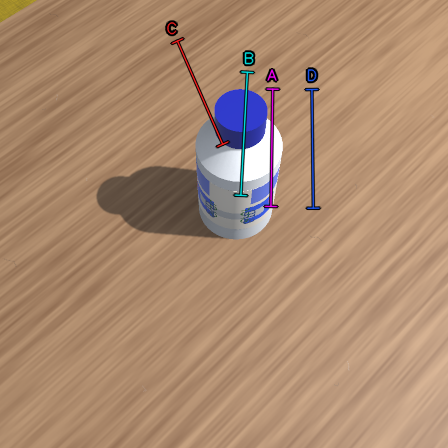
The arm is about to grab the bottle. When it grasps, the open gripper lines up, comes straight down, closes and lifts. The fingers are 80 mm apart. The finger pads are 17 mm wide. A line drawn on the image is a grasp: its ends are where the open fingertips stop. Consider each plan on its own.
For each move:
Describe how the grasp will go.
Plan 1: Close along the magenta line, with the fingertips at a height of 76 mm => It slips out of the fingers as they lift.
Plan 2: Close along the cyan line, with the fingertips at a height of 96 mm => It's held firmly, and lifts cleanly.
